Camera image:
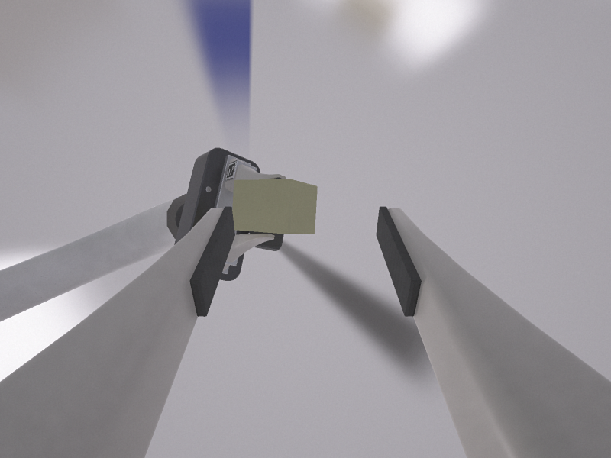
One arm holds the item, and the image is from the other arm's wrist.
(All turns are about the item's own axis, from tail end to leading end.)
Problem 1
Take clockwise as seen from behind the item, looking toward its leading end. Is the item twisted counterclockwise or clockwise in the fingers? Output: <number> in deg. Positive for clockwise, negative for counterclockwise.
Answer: 13
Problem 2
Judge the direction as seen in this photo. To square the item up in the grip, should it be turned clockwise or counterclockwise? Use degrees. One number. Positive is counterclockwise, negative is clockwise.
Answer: -13
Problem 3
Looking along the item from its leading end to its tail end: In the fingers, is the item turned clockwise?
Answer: no
